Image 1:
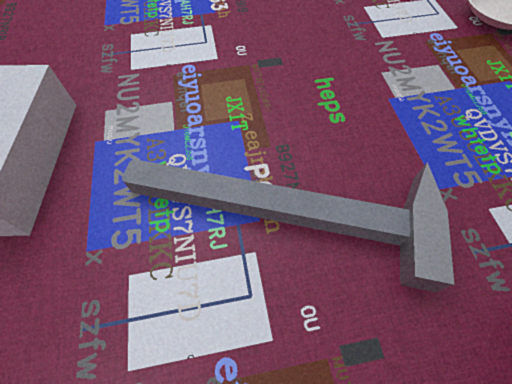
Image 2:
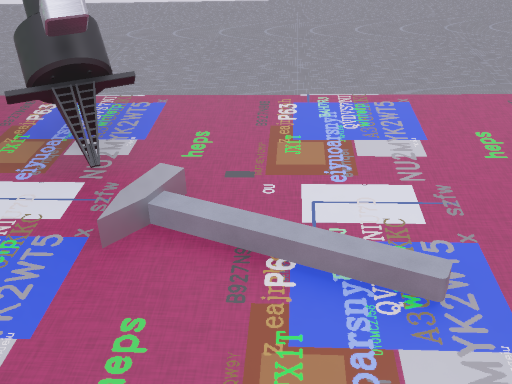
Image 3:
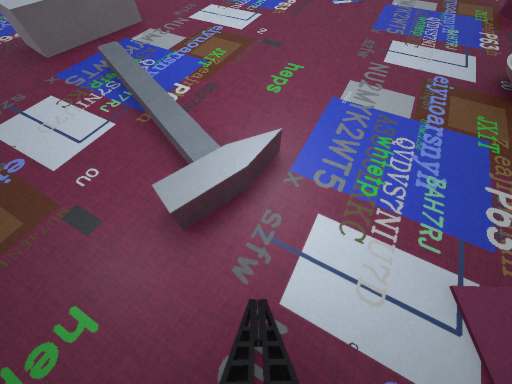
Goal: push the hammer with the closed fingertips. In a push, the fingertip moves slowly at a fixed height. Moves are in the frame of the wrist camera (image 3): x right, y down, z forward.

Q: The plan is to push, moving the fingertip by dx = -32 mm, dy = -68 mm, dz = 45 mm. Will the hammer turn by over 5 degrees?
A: No.

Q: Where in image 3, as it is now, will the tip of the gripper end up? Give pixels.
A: (212, 175)

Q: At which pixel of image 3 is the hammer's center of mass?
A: (206, 163)

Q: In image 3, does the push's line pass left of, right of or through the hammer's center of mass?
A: Through it

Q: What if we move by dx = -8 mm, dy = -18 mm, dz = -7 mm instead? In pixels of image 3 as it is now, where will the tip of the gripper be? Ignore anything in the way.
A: (241, 271)

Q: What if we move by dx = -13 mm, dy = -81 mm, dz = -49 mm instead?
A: (212, 104)

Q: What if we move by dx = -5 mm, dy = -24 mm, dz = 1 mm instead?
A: (247, 255)

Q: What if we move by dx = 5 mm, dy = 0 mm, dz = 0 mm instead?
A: (266, 302)
